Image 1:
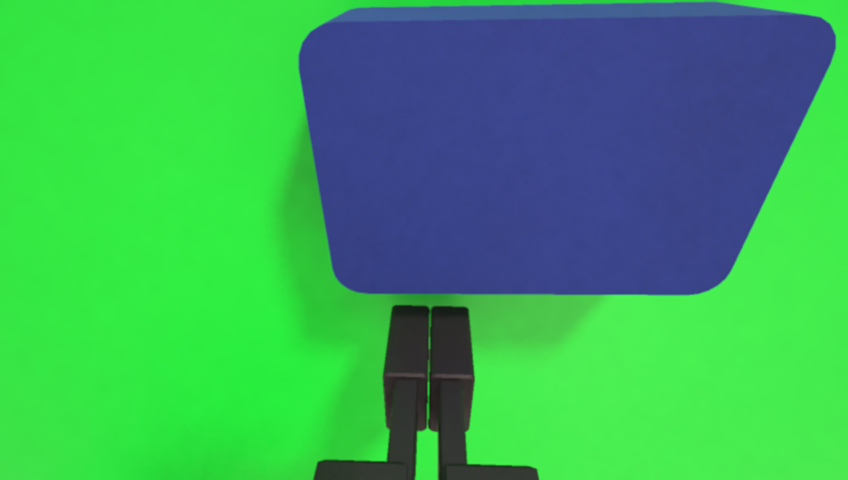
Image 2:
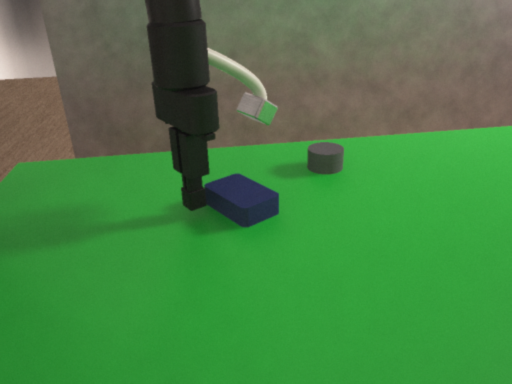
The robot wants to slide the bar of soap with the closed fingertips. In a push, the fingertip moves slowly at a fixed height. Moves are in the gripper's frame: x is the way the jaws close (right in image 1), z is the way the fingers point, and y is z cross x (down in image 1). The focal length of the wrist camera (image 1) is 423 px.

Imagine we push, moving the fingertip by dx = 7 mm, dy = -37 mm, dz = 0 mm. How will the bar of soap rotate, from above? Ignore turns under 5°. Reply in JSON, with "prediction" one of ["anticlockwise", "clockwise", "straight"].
{"prediction": "clockwise"}

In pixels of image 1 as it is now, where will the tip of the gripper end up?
[465, 208]

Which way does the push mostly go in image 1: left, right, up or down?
up

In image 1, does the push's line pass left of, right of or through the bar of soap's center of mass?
Left of it
